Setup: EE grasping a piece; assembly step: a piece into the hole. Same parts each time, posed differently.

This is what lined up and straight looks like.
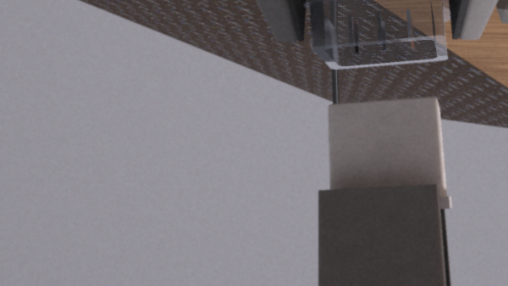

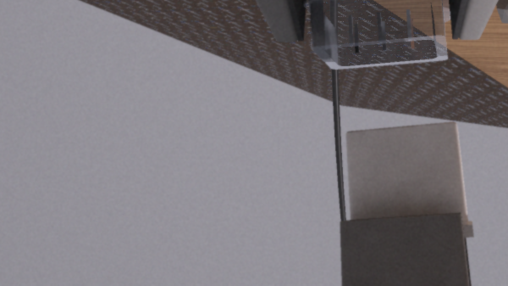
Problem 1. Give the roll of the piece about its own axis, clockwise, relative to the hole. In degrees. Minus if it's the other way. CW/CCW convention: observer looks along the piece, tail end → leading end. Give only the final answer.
-1
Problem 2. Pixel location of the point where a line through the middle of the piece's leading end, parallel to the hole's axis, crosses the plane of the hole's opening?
(399, 53)

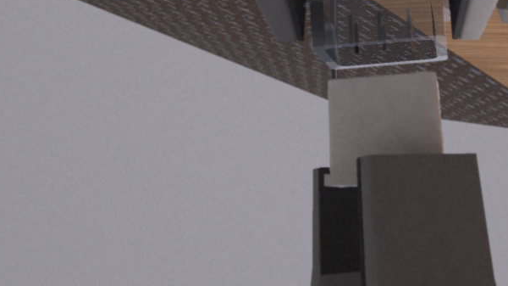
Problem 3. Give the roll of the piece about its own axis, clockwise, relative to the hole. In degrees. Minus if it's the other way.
0
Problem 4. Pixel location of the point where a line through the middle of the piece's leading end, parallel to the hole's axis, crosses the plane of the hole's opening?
(383, 54)

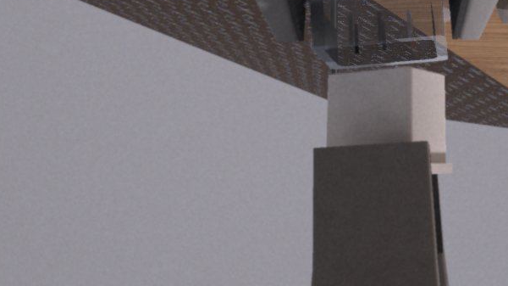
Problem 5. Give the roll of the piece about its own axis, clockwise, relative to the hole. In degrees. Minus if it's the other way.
-28
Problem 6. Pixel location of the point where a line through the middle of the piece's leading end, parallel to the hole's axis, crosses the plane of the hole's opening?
(385, 57)

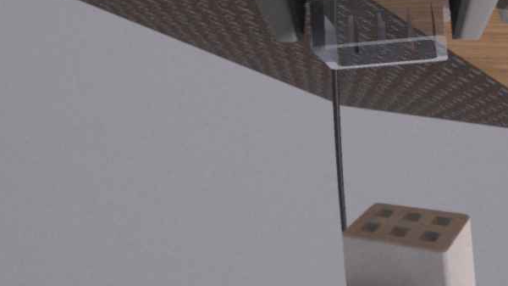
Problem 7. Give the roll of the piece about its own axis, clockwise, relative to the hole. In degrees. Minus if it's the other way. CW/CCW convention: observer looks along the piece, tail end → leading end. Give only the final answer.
-20
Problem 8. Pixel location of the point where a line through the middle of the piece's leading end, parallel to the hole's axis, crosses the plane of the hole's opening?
(395, 52)

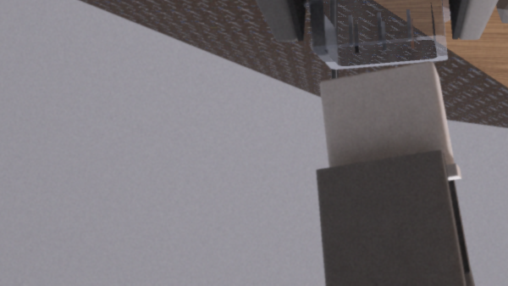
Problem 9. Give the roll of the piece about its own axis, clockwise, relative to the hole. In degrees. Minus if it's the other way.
-2
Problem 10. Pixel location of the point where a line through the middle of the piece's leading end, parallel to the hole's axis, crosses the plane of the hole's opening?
(379, 44)

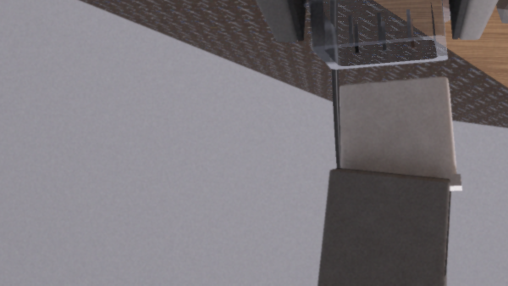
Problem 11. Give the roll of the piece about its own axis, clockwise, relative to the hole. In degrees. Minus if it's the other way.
0
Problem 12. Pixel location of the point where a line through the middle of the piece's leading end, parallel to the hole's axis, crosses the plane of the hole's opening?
(394, 53)

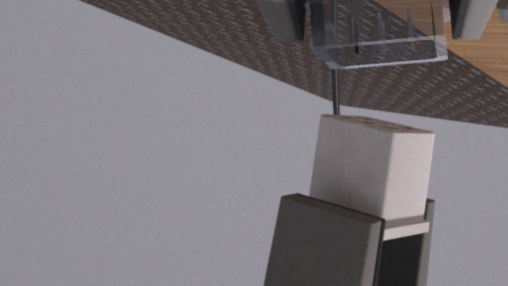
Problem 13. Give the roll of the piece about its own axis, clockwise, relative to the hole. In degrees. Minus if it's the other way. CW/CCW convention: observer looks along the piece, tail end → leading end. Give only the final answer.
-34
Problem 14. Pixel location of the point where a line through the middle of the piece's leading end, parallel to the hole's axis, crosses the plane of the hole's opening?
(373, 60)
